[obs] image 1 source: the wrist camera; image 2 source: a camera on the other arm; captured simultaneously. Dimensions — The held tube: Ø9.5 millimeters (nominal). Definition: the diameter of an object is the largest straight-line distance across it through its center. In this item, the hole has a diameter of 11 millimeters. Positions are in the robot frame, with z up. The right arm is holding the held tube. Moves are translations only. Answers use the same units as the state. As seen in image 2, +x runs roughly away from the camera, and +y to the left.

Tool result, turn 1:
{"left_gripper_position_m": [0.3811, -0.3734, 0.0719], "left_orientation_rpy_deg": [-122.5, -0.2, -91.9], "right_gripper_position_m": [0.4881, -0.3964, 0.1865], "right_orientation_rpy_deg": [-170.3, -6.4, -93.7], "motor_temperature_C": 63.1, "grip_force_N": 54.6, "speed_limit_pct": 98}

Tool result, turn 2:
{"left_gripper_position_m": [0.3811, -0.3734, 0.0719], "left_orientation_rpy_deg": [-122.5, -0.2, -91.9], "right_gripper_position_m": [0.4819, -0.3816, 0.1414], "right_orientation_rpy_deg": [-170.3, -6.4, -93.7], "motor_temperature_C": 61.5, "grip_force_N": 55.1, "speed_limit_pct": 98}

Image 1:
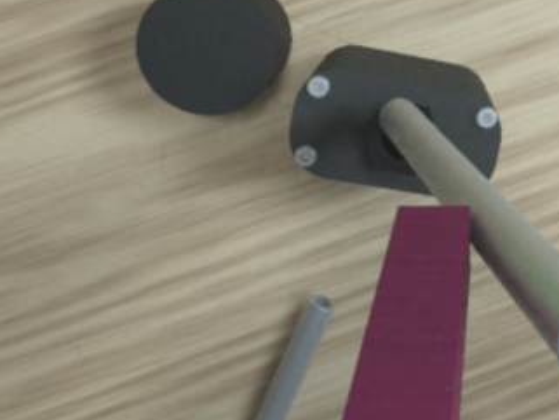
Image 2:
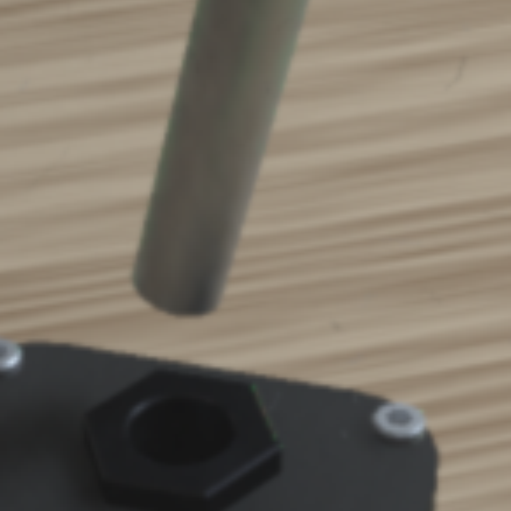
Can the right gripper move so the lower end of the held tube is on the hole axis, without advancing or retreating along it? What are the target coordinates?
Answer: [0.4729, -0.3816, 0.1414]

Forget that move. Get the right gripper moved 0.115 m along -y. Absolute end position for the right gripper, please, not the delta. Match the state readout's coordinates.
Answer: [0.4819, -0.4966, 0.1414]

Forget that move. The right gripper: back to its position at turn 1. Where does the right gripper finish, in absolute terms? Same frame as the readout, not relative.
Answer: [0.4881, -0.3964, 0.1865]
